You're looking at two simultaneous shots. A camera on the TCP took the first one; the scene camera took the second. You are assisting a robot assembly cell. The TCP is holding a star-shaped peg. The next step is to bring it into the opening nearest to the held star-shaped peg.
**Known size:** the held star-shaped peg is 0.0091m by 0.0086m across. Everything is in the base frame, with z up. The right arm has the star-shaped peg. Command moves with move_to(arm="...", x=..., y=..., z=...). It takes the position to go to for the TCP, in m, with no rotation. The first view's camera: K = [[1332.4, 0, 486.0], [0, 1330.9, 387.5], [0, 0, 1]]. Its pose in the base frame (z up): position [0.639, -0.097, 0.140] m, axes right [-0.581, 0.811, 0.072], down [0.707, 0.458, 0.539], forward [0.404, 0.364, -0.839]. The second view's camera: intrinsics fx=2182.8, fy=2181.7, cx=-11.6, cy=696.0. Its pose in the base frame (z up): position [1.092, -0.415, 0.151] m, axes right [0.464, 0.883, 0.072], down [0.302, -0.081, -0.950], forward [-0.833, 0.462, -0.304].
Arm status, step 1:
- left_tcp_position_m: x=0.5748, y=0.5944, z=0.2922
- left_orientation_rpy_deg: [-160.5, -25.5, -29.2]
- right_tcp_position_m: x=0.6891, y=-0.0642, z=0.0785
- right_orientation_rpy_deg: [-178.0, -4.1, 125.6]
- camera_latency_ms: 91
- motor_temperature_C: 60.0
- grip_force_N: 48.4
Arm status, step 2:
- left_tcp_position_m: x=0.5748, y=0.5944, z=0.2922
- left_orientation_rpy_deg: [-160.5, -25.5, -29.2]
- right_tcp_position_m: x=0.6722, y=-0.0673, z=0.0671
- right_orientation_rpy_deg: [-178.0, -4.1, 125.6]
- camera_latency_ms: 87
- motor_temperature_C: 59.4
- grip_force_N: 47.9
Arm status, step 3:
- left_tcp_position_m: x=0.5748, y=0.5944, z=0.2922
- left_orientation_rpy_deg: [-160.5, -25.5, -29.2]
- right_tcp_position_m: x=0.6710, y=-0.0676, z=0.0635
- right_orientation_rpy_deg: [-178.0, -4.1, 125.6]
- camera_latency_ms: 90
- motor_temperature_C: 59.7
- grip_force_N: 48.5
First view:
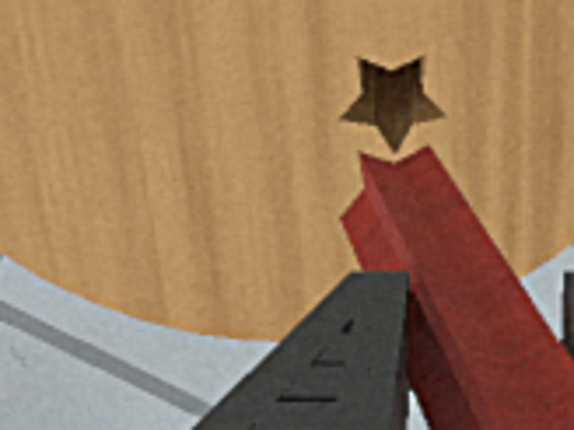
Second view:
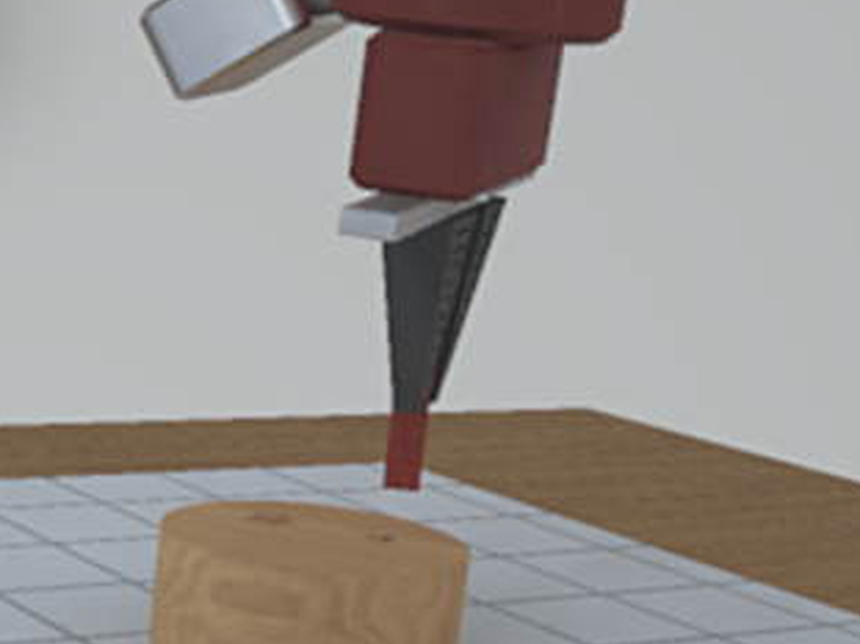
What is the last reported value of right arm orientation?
[-178.0, -4.1, 125.6]
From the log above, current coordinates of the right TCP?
x=0.6710, y=-0.0676, z=0.0635
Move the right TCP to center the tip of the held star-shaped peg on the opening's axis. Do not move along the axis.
move_to(arm="right", x=0.6686, y=-0.0692, z=0.0635)
